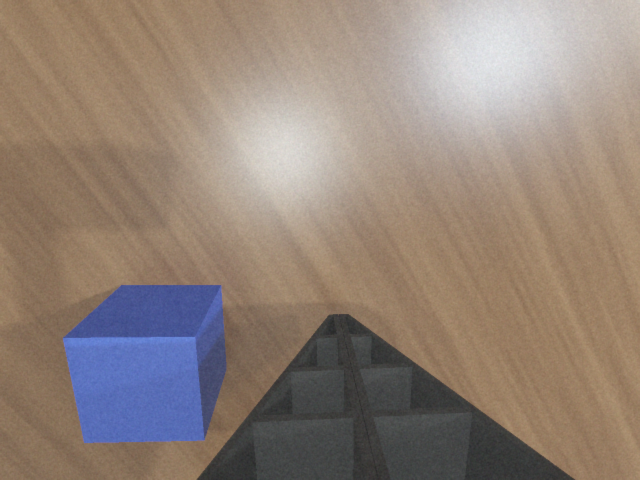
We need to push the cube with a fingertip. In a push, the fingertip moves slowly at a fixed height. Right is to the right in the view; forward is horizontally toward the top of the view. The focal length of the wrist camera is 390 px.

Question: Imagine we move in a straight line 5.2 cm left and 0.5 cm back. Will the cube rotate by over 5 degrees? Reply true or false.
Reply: false

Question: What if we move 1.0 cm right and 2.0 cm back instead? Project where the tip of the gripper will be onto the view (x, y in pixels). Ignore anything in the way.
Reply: (364, 377)

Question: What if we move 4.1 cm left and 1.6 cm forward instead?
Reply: (216, 291)

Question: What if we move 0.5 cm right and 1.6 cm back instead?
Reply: (352, 367)
